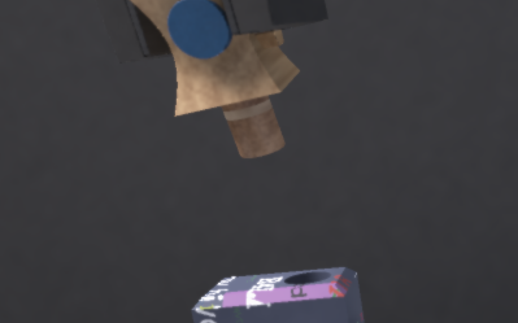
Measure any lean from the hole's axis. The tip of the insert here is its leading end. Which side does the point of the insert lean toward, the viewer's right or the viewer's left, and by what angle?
The viewer's right, 10°
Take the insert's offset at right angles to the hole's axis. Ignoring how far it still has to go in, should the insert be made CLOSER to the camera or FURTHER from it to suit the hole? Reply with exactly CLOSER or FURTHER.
FURTHER
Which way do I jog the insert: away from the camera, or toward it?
away
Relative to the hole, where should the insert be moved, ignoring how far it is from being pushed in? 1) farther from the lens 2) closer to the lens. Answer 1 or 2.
1
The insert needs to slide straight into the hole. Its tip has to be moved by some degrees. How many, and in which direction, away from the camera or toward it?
8 degrees, toward the camera.
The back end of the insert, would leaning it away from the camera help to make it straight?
Yes
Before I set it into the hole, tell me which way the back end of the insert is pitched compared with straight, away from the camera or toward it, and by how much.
Toward the camera by 8°
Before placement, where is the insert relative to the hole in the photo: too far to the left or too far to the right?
It's too far to the left.
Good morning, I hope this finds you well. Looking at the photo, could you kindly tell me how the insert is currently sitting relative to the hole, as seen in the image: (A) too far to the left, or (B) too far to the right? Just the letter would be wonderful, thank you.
A
